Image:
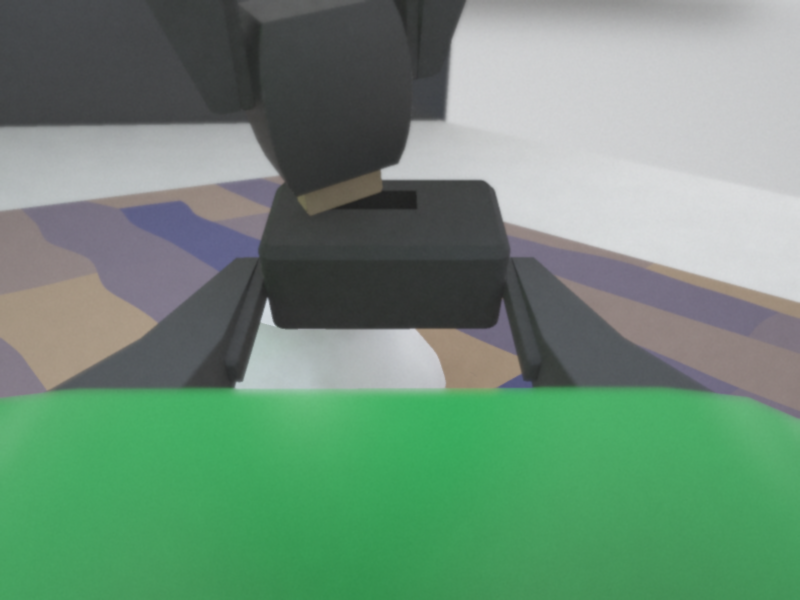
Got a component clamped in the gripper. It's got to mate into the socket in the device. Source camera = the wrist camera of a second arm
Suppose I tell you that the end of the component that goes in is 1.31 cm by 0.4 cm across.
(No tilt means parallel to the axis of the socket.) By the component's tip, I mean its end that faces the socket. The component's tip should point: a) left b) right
a
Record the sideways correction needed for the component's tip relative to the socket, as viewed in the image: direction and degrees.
Left, 3°
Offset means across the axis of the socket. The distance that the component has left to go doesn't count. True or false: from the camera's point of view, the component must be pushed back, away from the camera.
True
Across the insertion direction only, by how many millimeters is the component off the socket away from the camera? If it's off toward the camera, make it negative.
-1 mm
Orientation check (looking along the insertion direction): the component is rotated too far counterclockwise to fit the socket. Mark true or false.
True
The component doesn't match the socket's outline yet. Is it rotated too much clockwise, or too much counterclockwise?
It's rotated too much counterclockwise.
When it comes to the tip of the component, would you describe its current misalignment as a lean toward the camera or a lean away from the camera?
Away
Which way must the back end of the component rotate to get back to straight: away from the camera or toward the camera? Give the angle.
Away from the camera, 2°
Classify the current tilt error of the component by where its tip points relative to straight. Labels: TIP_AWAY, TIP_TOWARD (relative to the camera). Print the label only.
TIP_AWAY
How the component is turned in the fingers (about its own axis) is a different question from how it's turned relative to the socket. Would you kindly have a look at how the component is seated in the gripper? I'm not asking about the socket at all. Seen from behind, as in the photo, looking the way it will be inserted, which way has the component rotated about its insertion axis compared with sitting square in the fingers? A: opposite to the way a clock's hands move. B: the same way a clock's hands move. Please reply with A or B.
A
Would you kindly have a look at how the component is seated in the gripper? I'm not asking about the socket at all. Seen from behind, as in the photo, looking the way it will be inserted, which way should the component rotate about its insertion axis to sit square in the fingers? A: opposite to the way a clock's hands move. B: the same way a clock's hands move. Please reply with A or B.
B
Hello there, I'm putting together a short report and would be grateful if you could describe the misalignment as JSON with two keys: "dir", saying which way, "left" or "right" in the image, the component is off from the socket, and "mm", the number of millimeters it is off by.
{"dir": "left", "mm": 5}
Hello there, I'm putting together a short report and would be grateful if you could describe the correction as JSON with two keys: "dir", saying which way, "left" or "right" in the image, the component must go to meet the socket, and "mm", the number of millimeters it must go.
{"dir": "right", "mm": 5}
